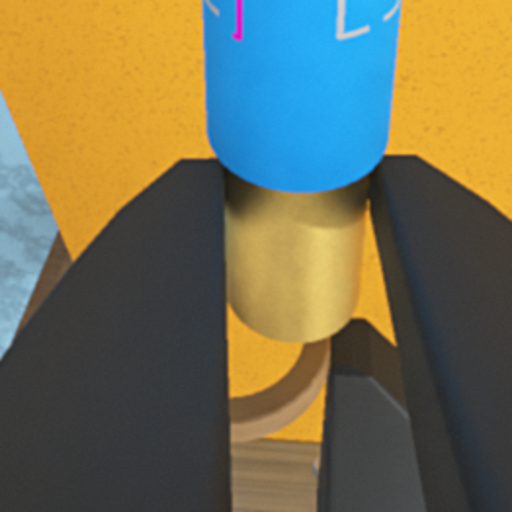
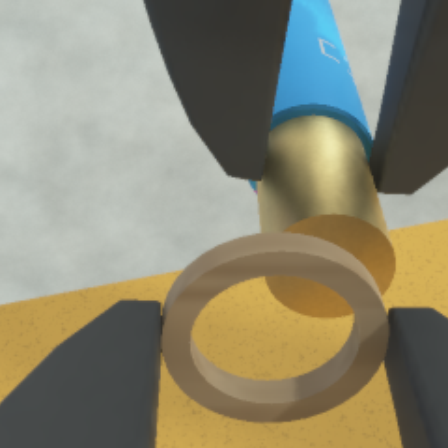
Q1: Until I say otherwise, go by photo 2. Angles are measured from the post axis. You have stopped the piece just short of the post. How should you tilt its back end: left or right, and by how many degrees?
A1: Left, 2°
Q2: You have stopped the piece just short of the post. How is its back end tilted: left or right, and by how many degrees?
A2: Right, 2°
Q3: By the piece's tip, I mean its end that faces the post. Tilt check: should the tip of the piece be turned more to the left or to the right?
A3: right
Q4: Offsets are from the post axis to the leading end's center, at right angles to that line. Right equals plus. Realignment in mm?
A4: 9.0 mm
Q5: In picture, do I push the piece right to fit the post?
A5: Yes
